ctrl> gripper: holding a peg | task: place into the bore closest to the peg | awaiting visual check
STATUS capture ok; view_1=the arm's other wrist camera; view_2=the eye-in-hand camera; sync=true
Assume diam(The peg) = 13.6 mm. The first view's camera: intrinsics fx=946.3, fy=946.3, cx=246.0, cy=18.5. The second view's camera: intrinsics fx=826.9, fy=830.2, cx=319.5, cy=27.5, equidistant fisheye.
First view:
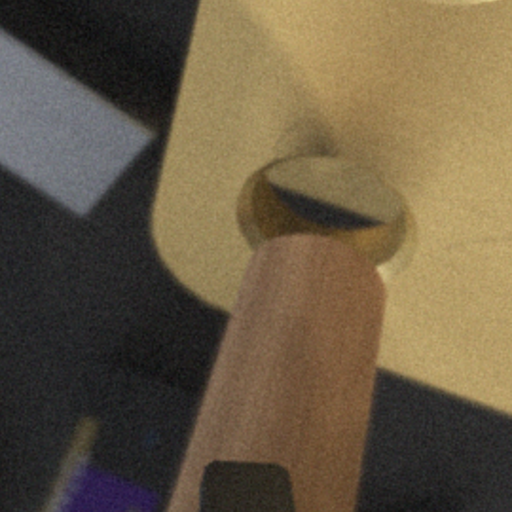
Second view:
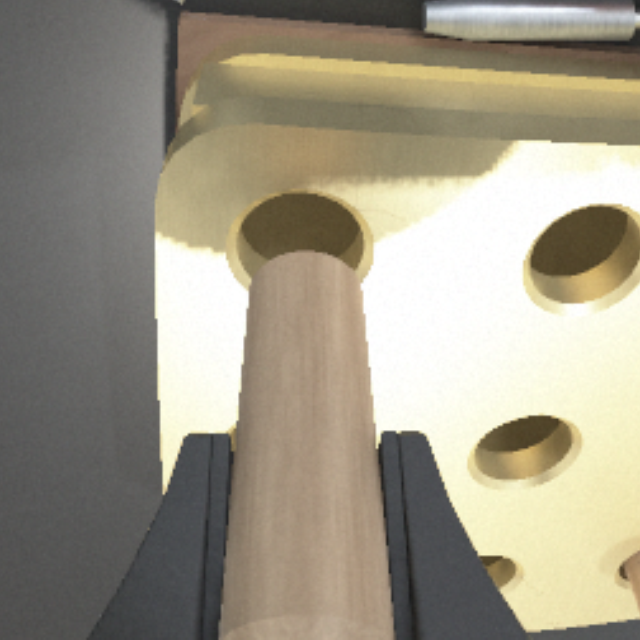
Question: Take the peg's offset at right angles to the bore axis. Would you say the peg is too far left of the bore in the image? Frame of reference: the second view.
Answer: No
